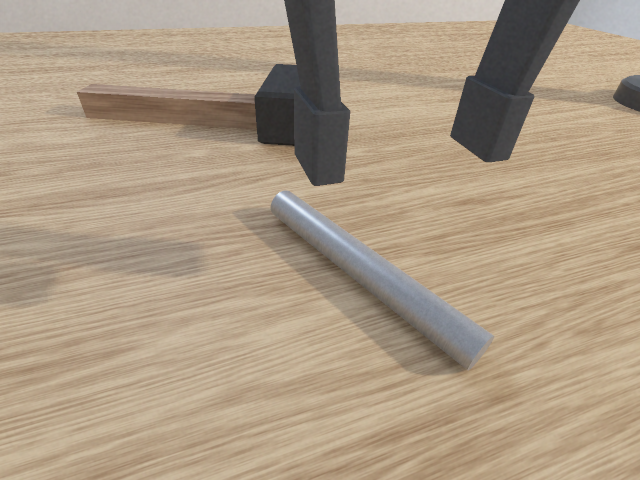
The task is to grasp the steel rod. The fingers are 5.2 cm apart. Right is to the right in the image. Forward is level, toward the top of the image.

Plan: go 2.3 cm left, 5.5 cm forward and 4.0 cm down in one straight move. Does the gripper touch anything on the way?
No.
